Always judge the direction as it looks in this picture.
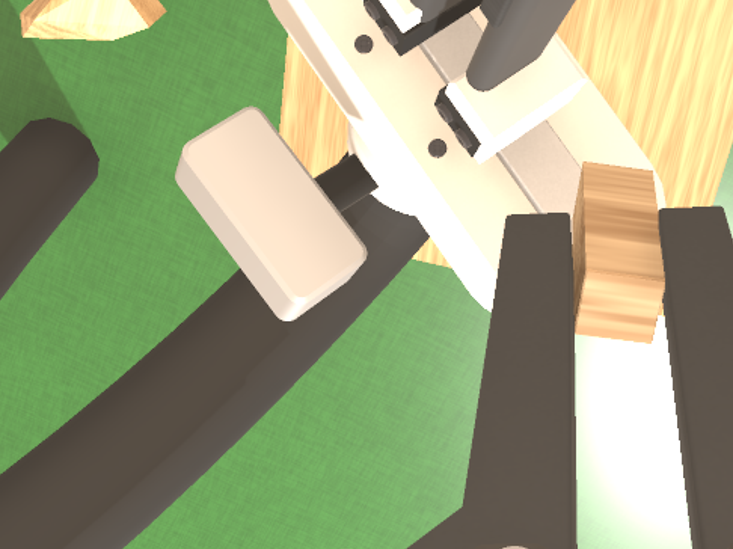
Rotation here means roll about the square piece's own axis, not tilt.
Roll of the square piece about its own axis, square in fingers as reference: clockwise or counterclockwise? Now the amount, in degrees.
Clockwise, 12°
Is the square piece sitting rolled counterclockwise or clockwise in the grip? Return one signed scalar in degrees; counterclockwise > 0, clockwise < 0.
-12
